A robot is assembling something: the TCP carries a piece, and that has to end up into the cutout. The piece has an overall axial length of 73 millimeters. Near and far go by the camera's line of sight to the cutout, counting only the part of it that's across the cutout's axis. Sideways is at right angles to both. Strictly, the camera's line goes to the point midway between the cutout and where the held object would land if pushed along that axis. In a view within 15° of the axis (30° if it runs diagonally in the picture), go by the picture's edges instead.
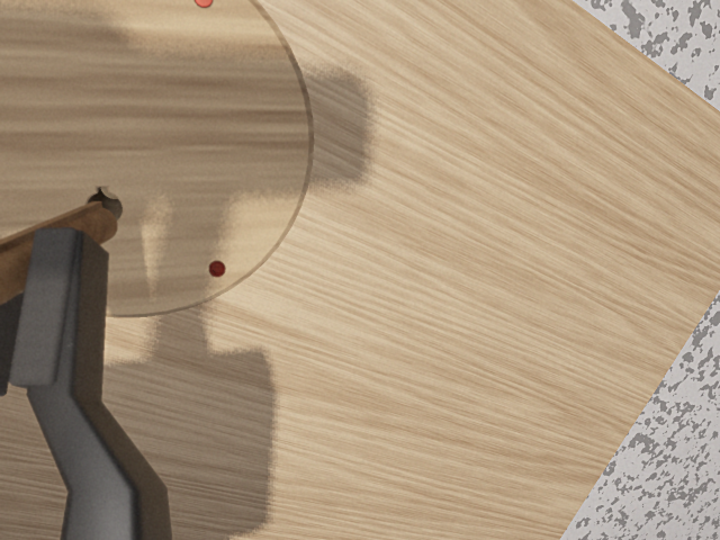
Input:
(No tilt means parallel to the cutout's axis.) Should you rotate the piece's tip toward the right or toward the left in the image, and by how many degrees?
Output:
Toward the left, 15°
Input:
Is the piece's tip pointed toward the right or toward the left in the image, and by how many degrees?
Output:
Toward the right, 15°
